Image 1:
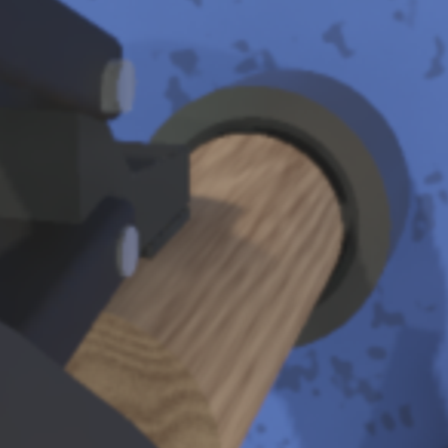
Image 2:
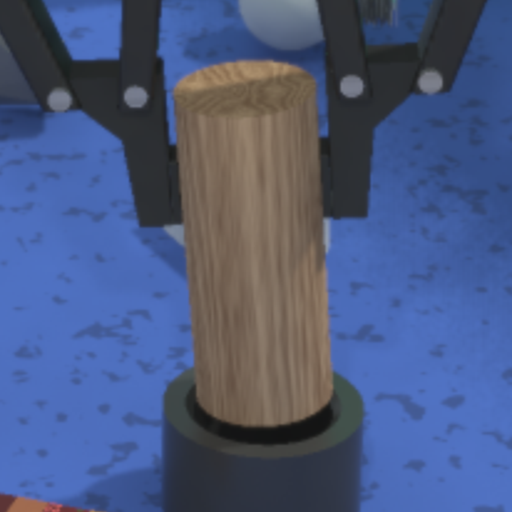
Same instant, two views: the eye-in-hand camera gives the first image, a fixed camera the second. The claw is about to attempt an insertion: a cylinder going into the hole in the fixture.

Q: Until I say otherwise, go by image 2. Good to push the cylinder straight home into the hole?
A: No. Swing the cylinder's tail end 5° right, pivoting on its tip. Then guide it straight in.
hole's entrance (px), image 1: (255, 221)
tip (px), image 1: (250, 225)
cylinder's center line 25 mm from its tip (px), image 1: (204, 284)
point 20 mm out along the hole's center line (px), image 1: (221, 254)
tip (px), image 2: (264, 390)
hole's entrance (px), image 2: (263, 404)
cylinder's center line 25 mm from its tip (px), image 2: (257, 284)
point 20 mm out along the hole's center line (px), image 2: (265, 319)
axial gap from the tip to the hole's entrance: 3.1 mm
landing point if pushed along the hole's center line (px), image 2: (264, 403)
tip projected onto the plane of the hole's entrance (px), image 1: (255, 220)
